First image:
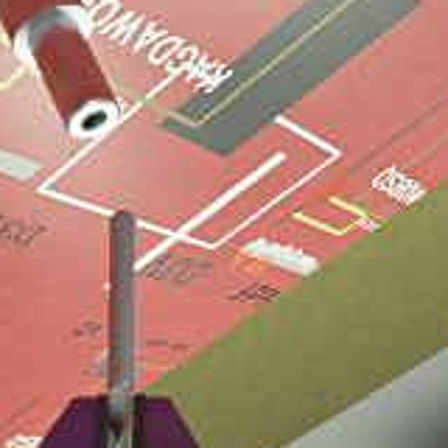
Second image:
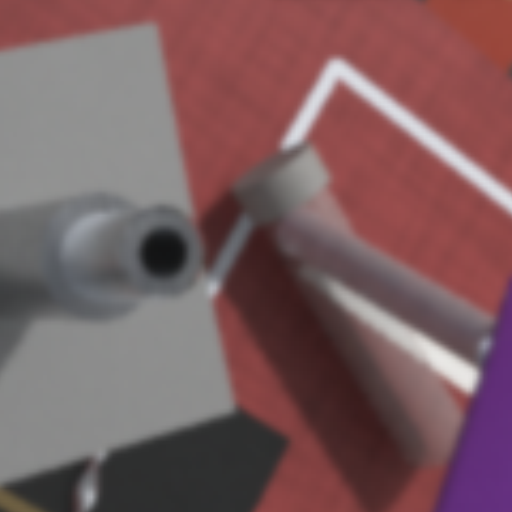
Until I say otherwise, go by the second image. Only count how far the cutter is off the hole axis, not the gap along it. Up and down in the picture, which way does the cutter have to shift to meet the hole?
Down

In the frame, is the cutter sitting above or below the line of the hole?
Above

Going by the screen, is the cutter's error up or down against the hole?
The error is up on the screen.

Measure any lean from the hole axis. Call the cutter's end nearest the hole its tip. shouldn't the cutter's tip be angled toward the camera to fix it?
no

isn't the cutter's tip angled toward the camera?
yes

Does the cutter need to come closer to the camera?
Yes.

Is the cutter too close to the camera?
No.

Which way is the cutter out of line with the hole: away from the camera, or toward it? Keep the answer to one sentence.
It is out of line away from the camera.

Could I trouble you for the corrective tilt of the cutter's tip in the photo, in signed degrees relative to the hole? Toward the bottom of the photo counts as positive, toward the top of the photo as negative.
+22°
